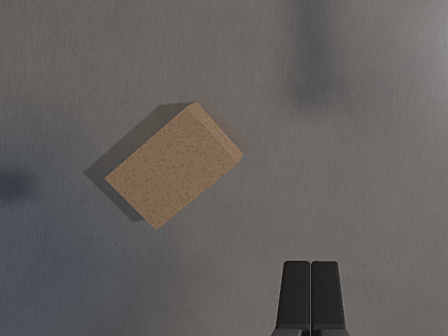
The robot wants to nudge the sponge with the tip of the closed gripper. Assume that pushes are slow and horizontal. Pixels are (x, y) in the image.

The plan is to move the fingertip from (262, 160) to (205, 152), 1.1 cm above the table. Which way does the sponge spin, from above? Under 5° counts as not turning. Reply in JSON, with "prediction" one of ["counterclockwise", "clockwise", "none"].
{"prediction": "counterclockwise"}
